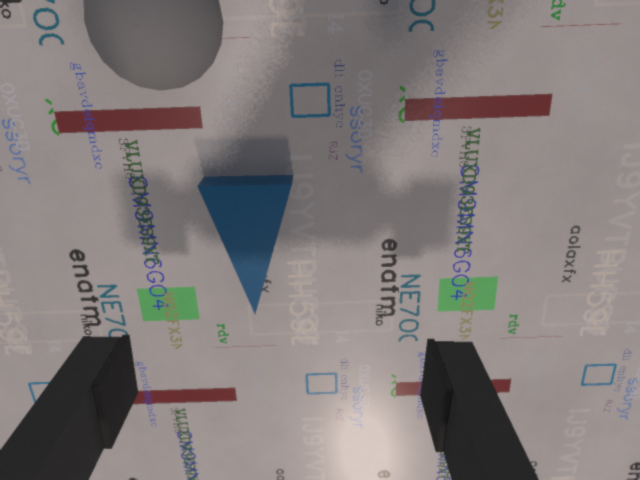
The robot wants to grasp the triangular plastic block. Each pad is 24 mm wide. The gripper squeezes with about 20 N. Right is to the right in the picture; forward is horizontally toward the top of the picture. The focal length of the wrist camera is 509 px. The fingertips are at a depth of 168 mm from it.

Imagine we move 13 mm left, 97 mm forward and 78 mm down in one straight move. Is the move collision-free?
No.

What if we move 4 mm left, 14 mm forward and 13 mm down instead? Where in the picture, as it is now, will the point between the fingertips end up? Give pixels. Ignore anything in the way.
(267, 309)

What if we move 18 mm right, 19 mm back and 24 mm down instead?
(331, 367)

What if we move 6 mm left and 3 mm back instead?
(262, 373)

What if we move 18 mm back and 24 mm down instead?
(285, 364)

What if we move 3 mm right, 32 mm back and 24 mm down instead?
(293, 393)

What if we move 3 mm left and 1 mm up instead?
(270, 366)

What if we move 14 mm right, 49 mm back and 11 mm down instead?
(320, 450)
